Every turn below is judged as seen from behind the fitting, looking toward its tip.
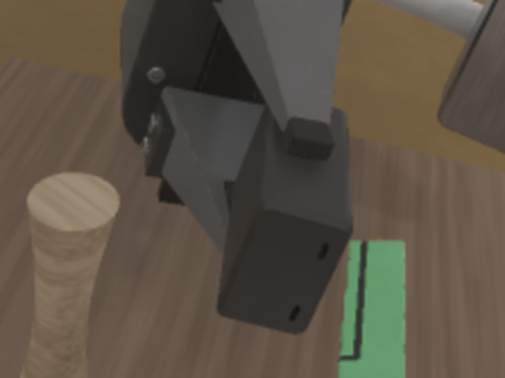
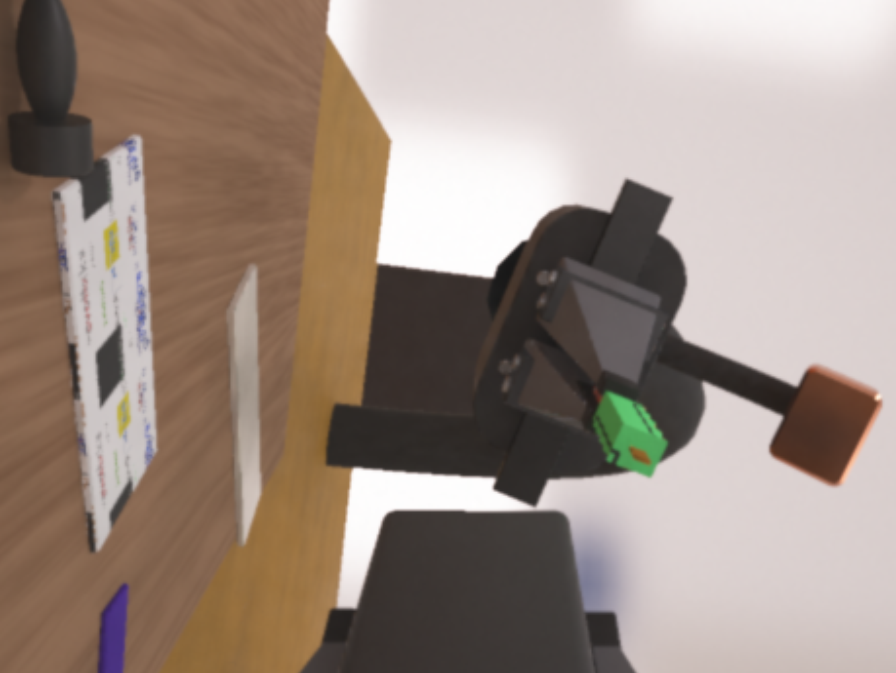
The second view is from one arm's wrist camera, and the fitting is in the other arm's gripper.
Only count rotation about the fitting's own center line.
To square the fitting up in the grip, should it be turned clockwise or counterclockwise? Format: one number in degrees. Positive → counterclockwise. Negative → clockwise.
0
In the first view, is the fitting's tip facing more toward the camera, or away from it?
away
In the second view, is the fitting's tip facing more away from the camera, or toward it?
toward
